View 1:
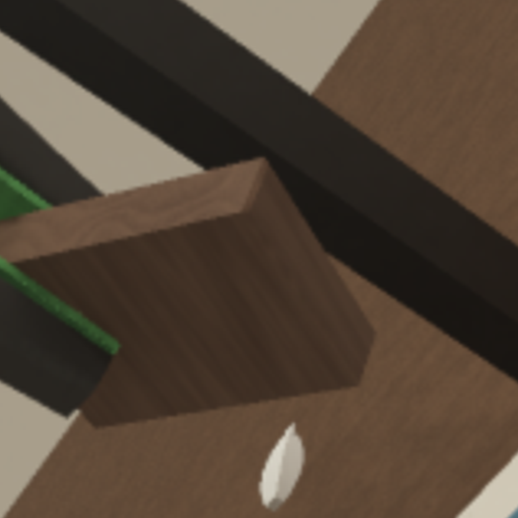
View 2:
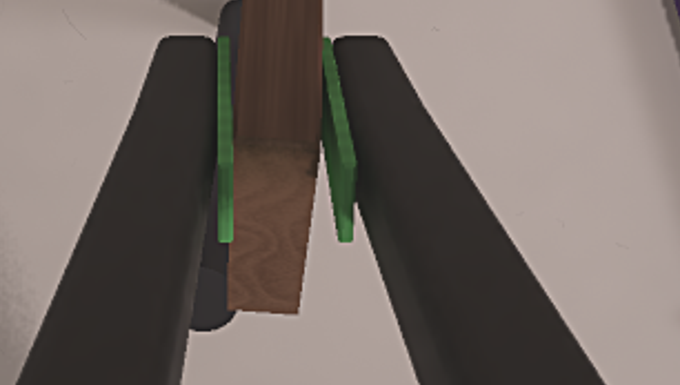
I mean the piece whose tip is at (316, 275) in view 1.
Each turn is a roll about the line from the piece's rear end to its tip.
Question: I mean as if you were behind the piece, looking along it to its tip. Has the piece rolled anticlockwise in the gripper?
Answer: no
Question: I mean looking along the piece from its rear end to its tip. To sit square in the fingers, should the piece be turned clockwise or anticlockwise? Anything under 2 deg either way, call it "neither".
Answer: anticlockwise
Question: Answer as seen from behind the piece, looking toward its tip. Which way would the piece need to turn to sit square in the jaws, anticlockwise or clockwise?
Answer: anticlockwise
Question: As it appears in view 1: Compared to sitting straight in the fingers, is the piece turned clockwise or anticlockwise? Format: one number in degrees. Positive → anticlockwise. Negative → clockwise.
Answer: 5
